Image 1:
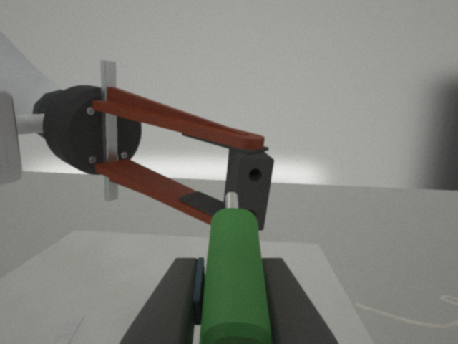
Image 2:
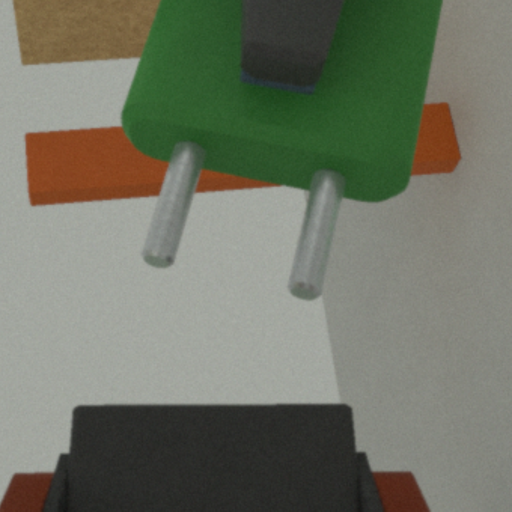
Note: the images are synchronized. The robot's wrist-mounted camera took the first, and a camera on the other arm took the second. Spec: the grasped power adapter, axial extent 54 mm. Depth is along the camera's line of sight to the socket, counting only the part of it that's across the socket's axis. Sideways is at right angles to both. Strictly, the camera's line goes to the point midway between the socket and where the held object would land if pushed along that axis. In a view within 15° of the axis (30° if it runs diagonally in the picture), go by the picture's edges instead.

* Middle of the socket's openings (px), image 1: (252, 196)
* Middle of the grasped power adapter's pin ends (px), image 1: (228, 216)
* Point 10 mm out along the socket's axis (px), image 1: (259, 206)
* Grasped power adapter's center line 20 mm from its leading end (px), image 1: (228, 258)
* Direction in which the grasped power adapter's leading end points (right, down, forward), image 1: [0.00, -0.53, 0.85]
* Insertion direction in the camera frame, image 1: [-0.19, -0.32, 0.93]
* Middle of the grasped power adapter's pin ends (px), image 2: (229, 277)
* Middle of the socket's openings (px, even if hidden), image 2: (212, 432)
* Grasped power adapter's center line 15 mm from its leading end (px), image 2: (255, 177)
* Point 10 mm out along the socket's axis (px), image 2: (212, 362)
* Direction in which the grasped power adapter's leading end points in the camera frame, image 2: [-0.25, 0.83, -0.51]
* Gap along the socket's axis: 14.4 mm
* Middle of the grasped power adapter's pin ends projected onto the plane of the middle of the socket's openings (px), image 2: (231, 379)
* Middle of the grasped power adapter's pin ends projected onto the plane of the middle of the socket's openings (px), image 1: (222, 200)

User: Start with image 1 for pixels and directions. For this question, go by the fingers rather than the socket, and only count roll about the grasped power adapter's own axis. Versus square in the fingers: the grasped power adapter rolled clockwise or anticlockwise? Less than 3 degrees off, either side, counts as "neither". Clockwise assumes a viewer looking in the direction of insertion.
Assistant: Clockwise

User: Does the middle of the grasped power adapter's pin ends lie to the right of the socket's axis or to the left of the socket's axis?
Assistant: Left

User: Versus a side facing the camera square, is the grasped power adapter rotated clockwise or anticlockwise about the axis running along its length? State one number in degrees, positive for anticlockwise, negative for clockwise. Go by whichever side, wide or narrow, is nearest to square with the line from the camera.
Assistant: -7

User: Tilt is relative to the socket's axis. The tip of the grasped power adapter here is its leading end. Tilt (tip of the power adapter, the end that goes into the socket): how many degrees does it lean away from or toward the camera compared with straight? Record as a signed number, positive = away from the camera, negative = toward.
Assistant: -7°

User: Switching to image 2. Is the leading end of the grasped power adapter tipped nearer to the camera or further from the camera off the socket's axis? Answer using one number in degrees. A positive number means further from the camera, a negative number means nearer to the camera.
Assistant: 9
